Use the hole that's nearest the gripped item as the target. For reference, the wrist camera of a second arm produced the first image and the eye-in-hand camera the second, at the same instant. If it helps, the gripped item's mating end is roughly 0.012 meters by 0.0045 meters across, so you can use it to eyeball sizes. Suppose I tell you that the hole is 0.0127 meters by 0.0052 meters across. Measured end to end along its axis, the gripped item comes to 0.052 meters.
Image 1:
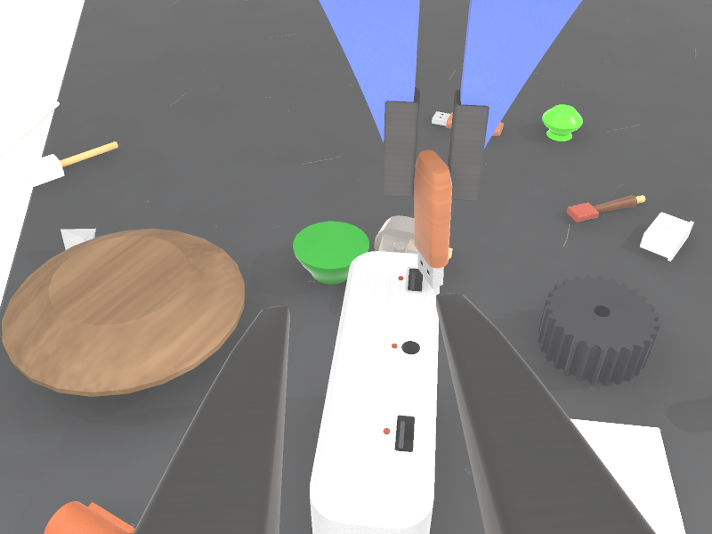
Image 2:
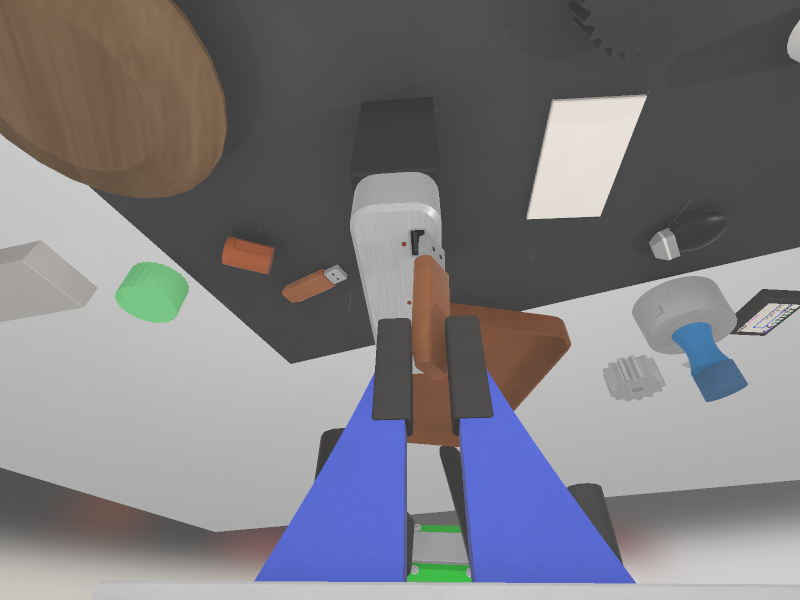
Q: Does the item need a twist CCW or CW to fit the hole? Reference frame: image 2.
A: It needs a 30° twist CW.
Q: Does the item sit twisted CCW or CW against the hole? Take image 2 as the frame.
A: It sits twisted 30° CCW.
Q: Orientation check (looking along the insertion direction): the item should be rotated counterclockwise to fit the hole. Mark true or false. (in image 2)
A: False
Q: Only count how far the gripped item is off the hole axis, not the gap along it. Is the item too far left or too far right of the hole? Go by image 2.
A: right
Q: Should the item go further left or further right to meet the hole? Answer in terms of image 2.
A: left
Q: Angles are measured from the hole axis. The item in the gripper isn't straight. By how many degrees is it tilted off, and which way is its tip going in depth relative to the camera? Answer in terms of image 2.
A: 6°, tip toward the camera
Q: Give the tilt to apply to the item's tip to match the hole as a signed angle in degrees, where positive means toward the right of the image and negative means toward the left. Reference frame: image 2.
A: -3°
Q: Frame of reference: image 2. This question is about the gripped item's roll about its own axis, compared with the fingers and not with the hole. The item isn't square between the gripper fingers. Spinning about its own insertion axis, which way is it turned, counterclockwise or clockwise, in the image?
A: counterclockwise
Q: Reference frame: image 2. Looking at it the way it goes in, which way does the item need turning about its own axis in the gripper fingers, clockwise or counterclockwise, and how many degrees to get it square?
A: 30° clockwise
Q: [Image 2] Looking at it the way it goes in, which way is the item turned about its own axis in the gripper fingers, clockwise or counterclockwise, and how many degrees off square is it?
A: 30° counterclockwise
